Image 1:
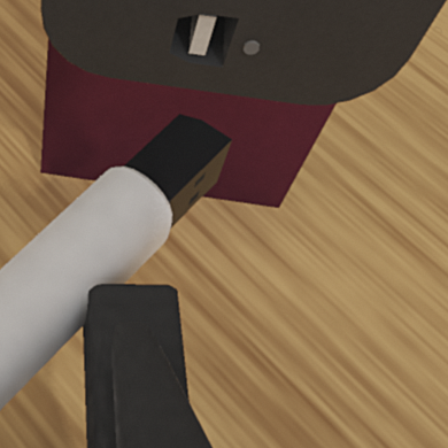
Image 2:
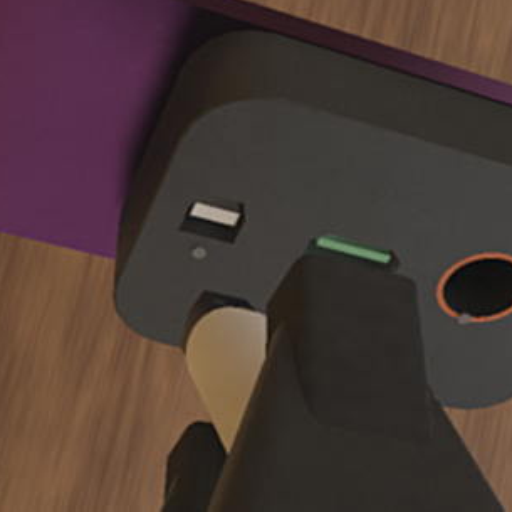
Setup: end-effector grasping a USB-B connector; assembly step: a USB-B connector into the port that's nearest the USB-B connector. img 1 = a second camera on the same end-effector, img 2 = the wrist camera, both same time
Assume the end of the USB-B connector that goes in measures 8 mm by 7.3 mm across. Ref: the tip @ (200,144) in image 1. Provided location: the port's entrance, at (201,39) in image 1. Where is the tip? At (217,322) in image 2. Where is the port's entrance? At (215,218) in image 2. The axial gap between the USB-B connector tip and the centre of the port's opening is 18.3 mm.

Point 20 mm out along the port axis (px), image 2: (217,328)
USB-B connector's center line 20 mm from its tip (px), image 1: (93,248)
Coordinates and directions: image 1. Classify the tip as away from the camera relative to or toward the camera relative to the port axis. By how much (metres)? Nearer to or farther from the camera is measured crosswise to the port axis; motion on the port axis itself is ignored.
0.0002 m toward
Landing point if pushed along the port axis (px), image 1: (208,38)
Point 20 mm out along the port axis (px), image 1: (193,155)
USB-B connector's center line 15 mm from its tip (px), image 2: (240,358)
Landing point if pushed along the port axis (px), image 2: (215,222)
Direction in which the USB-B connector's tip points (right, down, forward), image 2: [-0.23, -0.03, 0.97]
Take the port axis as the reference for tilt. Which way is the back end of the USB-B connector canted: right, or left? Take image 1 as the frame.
It's canted left.
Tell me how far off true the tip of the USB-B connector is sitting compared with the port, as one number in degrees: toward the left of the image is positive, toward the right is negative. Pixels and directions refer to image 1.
-33°
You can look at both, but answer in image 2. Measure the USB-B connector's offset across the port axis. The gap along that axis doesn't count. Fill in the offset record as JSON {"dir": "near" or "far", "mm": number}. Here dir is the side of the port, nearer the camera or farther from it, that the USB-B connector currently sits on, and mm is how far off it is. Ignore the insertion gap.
{"dir": "far", "mm": 0.8}
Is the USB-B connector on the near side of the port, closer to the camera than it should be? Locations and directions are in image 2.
No
